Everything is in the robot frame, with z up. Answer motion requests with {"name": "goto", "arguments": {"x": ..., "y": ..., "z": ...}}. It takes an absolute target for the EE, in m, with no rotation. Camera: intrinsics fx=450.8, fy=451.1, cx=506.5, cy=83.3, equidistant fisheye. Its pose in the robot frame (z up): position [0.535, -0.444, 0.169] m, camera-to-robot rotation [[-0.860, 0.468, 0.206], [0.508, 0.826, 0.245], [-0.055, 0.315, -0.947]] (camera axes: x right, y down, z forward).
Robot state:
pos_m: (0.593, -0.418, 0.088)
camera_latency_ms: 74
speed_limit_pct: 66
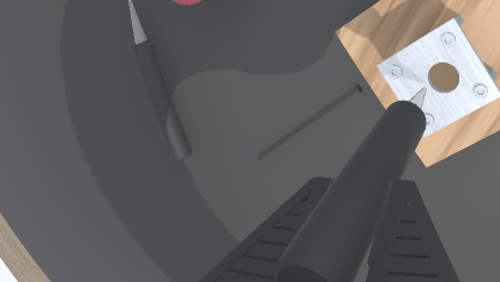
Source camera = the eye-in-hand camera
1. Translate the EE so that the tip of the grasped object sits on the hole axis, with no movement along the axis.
{"name": "goto", "arguments": {"x": 0.586, "y": -0.417, "z": 0.088}}
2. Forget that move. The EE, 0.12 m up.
{"name": "goto", "arguments": {"x": 0.593, "y": -0.418, "z": 0.208}}
